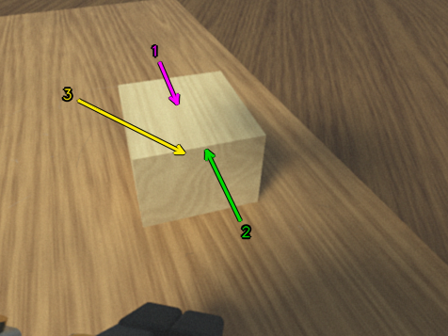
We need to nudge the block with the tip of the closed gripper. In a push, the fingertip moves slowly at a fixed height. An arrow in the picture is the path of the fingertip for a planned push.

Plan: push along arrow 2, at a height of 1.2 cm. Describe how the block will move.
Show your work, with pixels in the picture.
The push goes from (240, 220) to (206, 150).
In the picture, it goes mostly up.
The center of mass is at (185, 141). Projected to the push's height, it's at (186, 153).
The push's line passes right of the center of mass.
Pushing up, right of the center of mass, turns it counterclockwise.
Answer: It slides, and turns counterclockwise by about 15° (seen from above).
